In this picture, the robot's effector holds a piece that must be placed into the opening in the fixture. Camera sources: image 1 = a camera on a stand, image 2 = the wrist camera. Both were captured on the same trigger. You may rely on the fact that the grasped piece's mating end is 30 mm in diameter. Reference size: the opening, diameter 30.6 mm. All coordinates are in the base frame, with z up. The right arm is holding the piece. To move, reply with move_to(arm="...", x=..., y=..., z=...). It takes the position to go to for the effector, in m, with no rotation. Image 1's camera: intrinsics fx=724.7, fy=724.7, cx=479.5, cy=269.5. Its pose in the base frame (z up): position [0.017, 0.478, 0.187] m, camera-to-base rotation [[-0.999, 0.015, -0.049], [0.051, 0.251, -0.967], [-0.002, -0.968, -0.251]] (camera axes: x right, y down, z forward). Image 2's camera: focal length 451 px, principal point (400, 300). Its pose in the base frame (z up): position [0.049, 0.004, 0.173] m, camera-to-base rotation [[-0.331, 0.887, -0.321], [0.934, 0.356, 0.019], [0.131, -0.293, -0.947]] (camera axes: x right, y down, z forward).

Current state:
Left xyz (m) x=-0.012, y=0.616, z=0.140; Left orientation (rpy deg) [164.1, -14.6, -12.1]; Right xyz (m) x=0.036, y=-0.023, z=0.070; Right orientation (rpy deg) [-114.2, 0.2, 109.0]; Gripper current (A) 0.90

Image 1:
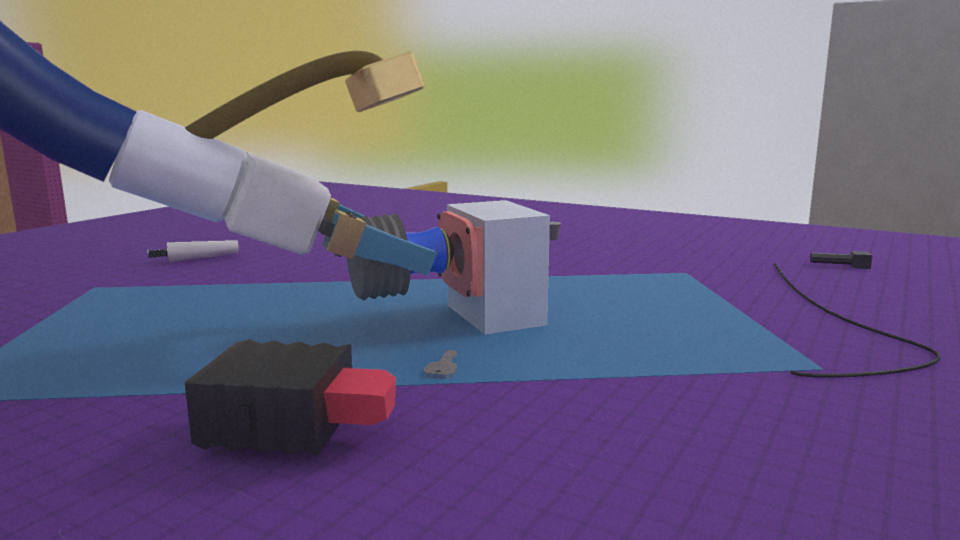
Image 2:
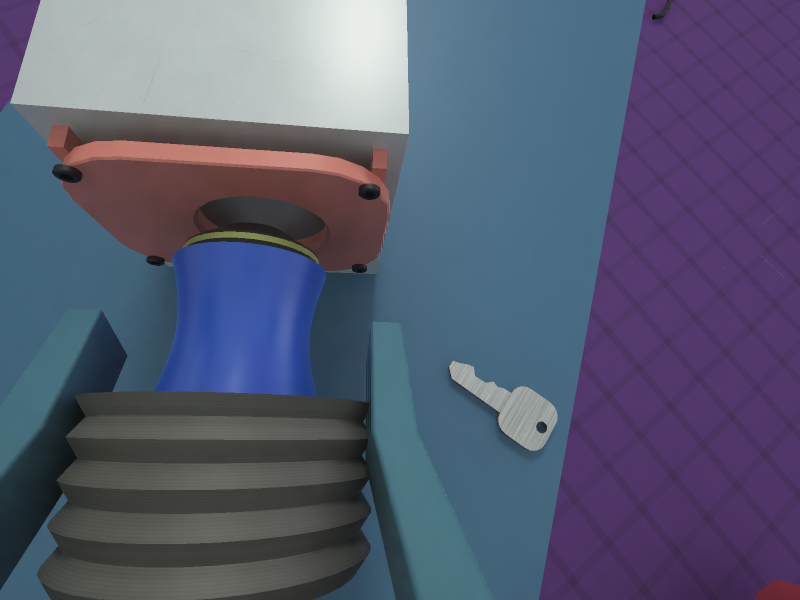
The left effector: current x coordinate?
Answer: -0.012 m
